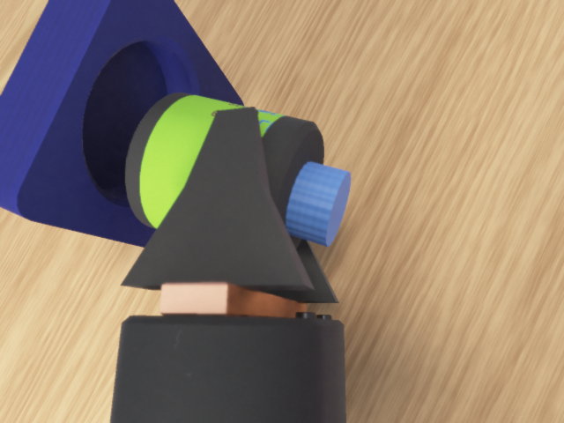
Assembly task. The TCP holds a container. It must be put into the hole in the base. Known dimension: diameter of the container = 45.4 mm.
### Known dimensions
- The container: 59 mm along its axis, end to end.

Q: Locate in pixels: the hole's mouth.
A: (151, 126)
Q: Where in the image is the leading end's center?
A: (169, 160)
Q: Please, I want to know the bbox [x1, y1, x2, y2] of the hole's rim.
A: [88, 41, 197, 201]
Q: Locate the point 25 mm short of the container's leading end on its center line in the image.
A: (235, 179)
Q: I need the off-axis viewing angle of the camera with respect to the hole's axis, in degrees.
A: 52
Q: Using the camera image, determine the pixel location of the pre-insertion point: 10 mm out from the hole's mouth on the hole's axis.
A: (176, 134)
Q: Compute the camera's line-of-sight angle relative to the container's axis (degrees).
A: 56
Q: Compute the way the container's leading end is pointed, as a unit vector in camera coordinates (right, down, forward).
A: [-0.91, -0.28, 0.30]
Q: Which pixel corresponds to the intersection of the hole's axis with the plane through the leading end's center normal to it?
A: (177, 134)
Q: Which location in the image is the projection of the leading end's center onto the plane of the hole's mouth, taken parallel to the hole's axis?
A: (144, 152)
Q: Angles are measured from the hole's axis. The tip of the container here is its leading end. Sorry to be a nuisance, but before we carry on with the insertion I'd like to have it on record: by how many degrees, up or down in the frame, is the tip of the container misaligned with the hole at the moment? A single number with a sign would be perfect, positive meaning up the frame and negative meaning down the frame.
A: -2°
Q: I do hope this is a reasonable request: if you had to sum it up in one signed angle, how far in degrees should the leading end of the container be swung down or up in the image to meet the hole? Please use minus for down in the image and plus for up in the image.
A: +2°
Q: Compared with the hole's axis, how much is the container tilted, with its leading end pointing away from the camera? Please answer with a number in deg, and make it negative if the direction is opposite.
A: 0
